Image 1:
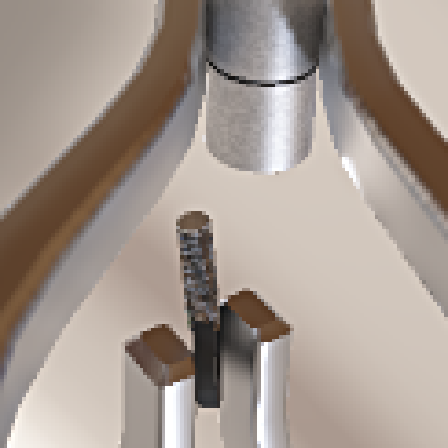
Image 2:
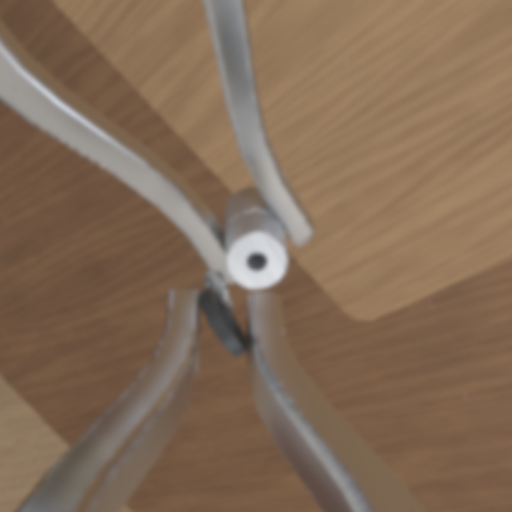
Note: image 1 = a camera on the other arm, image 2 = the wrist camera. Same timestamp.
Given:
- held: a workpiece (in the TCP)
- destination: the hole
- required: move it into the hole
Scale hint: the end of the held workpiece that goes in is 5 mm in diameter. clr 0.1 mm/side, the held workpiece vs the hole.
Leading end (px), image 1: (193, 220)
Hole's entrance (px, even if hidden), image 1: (258, 143)
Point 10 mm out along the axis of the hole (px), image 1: (255, 200)
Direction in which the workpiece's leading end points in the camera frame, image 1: [-0.07, -0.90, -0.44]
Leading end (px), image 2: (214, 279)
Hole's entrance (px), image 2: (256, 261)
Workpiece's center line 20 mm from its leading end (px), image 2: (221, 314)
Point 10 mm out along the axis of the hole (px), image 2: (258, 279)
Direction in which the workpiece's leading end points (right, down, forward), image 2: [-0.09, -0.39, 0.92]
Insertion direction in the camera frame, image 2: [-0.01, -0.46, 0.89]
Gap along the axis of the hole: 0.010 m
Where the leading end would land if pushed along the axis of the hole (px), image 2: (214, 261)
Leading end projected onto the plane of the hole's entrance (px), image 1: (195, 163)

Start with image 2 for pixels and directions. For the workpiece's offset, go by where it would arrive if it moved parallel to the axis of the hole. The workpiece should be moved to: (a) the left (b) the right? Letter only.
b

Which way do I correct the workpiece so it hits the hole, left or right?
right

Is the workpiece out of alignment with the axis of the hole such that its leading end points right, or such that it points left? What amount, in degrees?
5 deg left

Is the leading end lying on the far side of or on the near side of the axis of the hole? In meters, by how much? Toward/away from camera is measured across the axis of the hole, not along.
0.001 m to the near side
